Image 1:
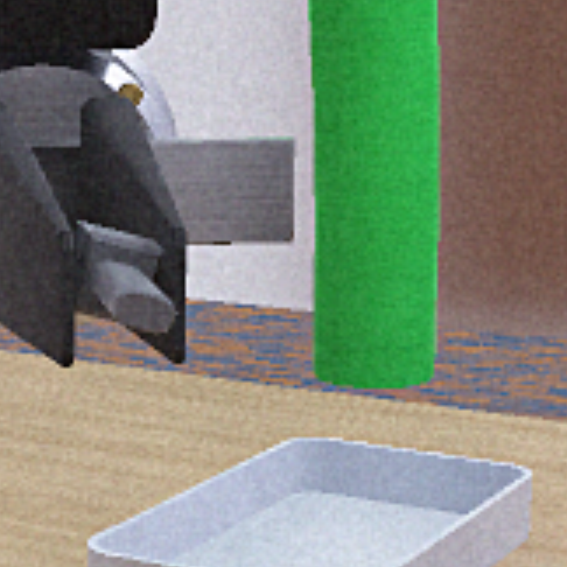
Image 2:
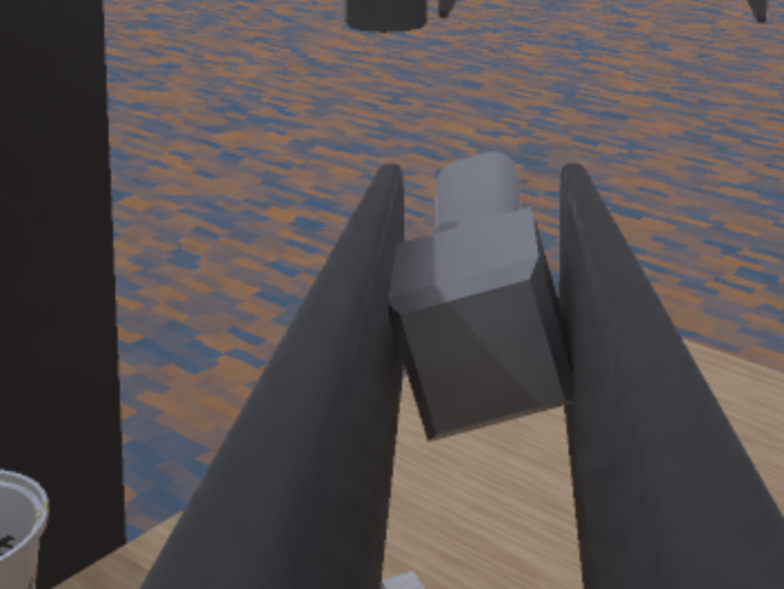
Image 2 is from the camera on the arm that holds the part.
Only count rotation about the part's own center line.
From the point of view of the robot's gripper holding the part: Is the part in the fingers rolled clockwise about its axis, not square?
no

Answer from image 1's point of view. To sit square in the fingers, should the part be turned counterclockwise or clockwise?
counterclockwise

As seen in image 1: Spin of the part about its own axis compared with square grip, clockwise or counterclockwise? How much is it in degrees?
16 degrees clockwise
